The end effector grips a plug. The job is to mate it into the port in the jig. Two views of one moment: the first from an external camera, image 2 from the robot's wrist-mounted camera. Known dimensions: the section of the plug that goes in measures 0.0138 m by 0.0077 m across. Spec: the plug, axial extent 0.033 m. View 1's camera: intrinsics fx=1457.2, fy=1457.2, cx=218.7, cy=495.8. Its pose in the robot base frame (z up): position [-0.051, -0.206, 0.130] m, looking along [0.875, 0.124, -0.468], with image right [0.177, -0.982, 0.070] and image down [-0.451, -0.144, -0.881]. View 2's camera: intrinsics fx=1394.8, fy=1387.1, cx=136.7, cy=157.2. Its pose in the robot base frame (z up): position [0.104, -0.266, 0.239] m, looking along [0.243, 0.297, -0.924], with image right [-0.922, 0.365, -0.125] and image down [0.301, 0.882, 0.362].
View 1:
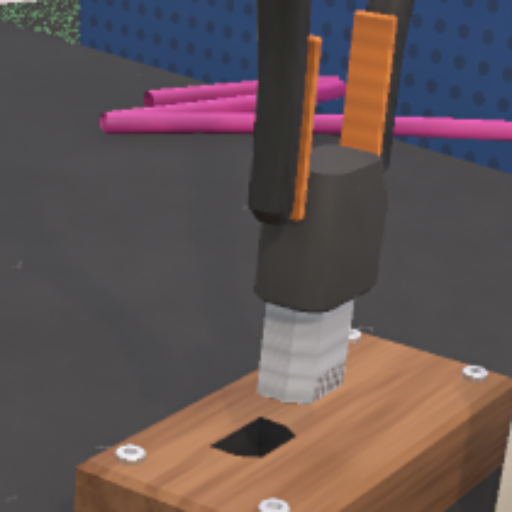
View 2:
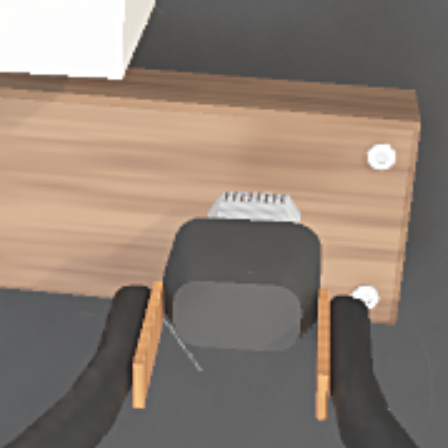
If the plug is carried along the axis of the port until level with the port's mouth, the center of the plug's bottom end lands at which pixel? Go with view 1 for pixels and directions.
(296, 451)
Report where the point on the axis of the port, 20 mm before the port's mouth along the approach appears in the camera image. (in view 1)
(268, 313)
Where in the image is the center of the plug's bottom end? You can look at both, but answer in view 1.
(303, 388)
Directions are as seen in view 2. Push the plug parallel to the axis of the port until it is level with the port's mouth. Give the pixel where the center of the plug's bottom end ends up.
(258, 189)
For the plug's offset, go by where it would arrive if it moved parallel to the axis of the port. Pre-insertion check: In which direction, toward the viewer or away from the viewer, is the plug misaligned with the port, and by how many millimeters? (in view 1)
Toward the viewer, 3.1 mm
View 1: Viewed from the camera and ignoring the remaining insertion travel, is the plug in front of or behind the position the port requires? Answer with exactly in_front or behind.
in_front
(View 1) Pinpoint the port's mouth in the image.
(257, 438)
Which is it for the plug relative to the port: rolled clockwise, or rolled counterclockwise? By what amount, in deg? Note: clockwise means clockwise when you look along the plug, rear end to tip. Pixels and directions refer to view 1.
counterclockwise, 3 deg
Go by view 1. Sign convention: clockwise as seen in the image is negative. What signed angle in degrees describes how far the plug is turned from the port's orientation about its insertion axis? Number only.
3
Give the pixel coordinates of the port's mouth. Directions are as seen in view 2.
(256, 228)
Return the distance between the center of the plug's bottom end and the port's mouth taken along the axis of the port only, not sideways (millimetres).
10.3 mm
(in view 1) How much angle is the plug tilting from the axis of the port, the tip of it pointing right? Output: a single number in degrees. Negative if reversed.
-1
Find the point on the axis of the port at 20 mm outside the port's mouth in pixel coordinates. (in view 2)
(250, 284)
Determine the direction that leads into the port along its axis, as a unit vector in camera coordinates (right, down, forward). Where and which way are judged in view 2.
[0.12, -0.36, 0.92]
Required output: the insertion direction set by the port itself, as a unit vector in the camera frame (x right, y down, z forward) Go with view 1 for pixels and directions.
[-0.07, 0.88, 0.47]
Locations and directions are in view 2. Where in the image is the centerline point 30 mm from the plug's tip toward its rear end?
(238, 305)
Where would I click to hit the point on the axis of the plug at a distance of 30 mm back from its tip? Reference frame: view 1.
(329, 182)
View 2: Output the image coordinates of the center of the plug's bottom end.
(254, 215)
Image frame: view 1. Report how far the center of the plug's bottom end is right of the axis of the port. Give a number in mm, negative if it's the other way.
6.0
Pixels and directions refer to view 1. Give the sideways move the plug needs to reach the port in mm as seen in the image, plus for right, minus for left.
-6.0 mm
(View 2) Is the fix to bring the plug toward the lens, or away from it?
Away from the lens, 6.7 mm.
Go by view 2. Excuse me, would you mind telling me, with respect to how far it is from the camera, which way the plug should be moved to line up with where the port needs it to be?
Farther from the camera
